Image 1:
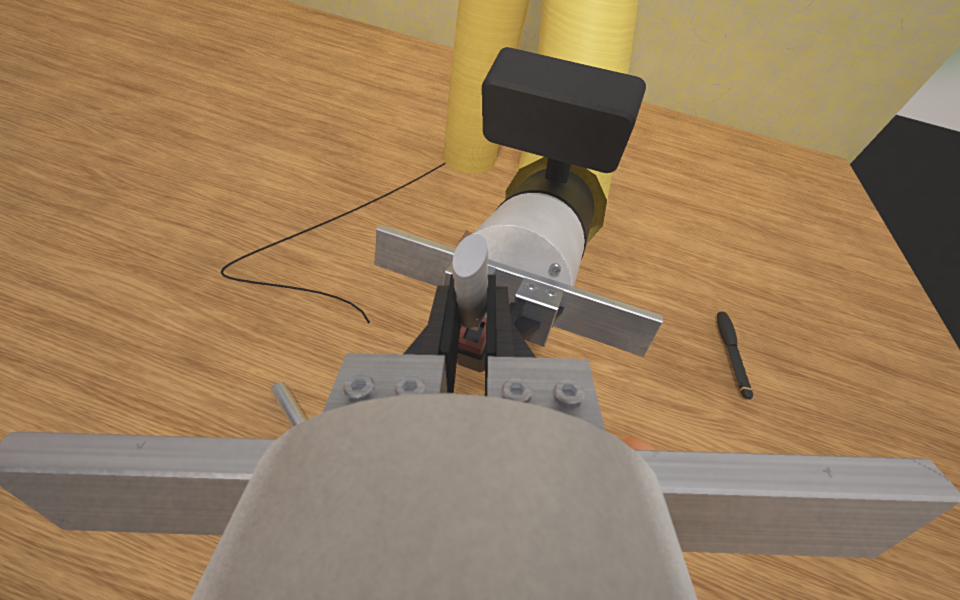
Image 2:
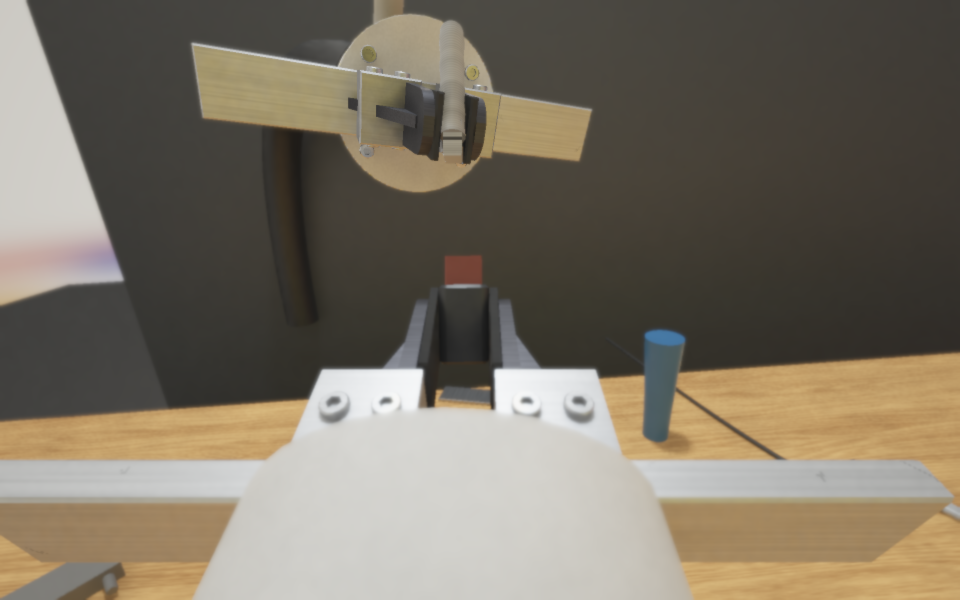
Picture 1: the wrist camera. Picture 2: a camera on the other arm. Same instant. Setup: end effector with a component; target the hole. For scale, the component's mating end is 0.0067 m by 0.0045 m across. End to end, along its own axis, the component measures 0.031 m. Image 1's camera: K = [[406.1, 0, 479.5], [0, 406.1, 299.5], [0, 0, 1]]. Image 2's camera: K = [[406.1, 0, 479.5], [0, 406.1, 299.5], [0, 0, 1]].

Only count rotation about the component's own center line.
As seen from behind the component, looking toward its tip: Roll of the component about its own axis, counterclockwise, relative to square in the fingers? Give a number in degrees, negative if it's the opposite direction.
-18.2
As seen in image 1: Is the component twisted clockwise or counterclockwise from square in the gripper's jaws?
clockwise
